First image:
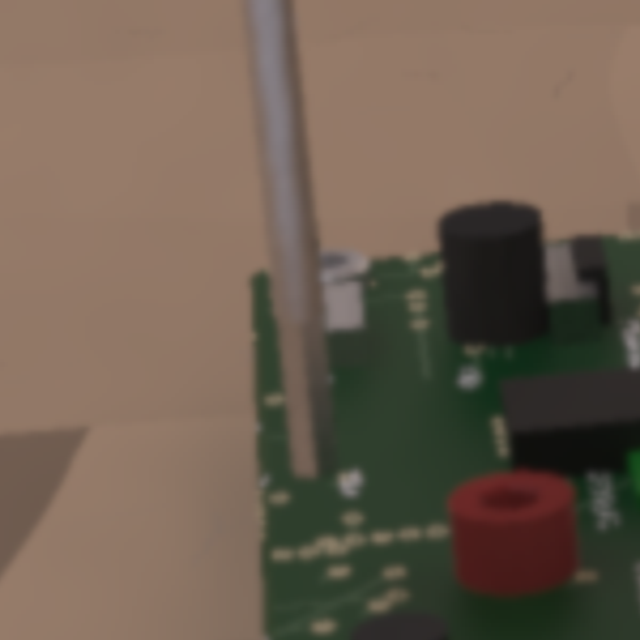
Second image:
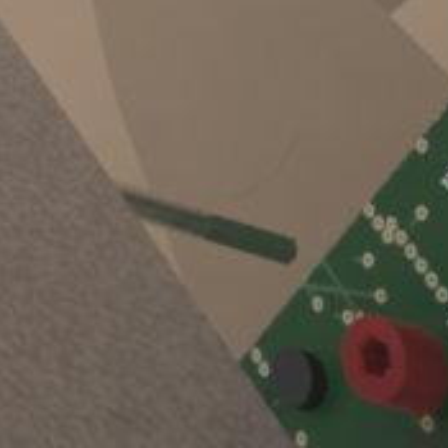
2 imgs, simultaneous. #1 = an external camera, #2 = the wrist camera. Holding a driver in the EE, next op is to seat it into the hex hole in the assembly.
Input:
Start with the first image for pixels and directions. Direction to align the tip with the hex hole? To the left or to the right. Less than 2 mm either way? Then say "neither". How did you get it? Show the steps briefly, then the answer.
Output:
Tip at [316, 470], hex hole at [510, 496]
Gap along the axis ≈ 2.8 mm
Pushed straight in, it lands at [321, 514]
Its miss has a component of 190.6 px to the left
Scale that way ≈ 16.83 px/mm
Offset = 190.6 / 16.83 = 11.3 mm
So: right
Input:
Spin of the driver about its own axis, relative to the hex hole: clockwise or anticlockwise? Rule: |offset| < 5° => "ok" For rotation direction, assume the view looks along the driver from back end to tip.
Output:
ok
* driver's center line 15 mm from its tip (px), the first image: [291, 232]
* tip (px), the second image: [288, 249]
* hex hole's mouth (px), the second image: [373, 357]
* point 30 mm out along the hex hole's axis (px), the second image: [88, 272]
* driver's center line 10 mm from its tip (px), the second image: [201, 223]
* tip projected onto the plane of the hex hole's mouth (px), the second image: [312, 257]
